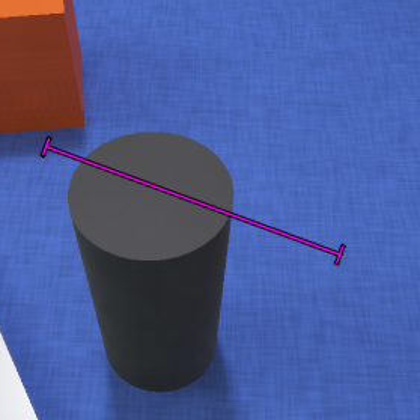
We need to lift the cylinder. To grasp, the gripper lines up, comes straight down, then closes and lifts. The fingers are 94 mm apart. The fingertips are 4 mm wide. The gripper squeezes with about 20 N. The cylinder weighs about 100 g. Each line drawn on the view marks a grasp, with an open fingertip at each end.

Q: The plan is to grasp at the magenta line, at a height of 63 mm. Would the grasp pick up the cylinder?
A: No.
